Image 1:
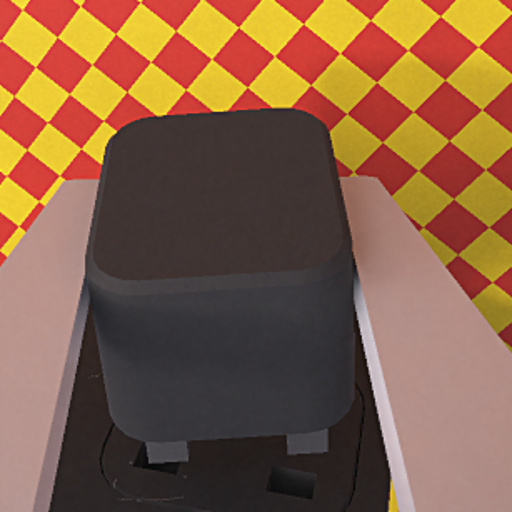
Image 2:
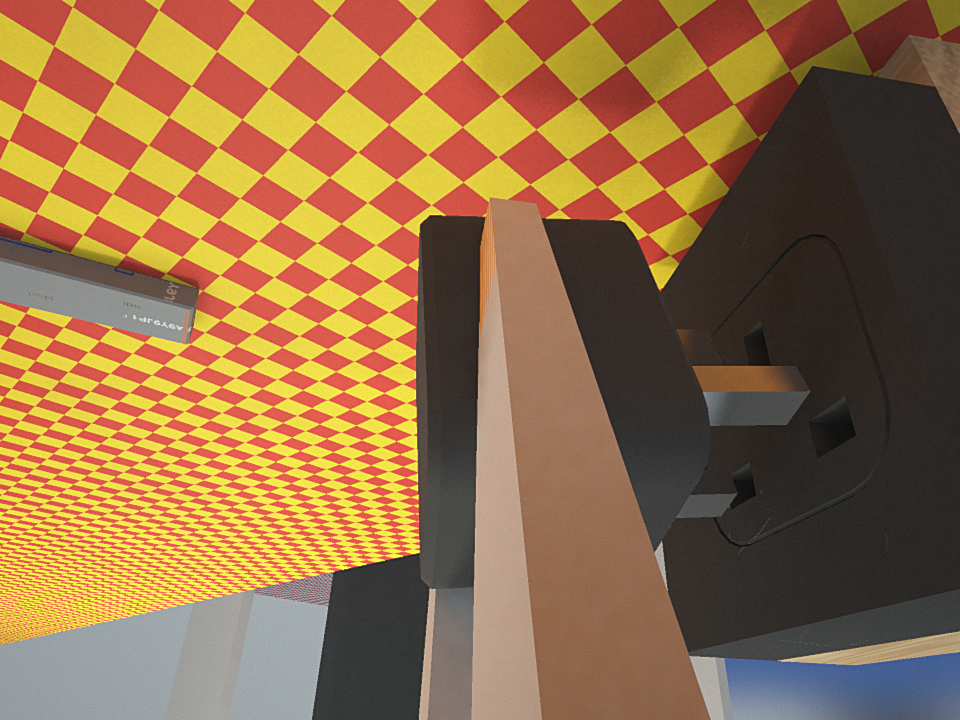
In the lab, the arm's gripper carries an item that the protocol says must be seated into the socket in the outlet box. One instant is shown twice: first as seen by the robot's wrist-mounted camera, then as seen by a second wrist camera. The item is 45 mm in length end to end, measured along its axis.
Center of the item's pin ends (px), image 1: (236, 401)
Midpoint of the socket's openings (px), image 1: (236, 426)
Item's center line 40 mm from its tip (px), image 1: (219, 209)
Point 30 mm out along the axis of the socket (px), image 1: (236, 279)
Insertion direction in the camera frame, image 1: [0.01, 0.94, 0.35]
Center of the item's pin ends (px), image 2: (732, 394)
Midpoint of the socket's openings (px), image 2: (767, 398)
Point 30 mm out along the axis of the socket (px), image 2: (565, 377)
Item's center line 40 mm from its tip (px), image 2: (455, 396)
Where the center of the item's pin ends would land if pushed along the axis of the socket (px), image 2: (767, 398)
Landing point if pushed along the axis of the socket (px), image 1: (236, 426)
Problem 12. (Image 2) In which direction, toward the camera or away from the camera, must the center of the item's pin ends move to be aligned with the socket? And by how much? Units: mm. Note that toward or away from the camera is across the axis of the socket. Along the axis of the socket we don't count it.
0.0 mm
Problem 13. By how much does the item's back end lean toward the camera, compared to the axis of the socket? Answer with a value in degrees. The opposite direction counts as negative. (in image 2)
1
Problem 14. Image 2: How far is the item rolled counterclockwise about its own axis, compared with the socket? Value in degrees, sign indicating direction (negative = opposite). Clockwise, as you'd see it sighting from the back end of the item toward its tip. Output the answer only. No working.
14
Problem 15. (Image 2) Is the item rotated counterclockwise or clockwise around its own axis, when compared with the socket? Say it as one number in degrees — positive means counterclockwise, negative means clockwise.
14
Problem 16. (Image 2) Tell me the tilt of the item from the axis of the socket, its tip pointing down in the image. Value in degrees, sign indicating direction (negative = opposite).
-6
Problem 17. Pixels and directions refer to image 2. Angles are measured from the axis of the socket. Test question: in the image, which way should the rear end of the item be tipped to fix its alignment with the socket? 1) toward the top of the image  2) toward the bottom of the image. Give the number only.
1
